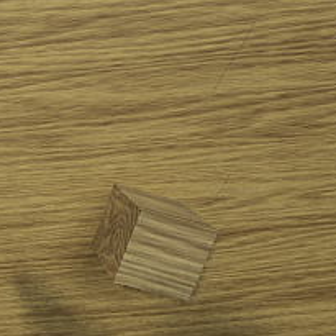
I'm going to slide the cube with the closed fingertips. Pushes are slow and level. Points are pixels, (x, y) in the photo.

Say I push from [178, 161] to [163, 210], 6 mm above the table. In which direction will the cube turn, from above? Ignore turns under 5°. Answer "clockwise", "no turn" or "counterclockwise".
clockwise
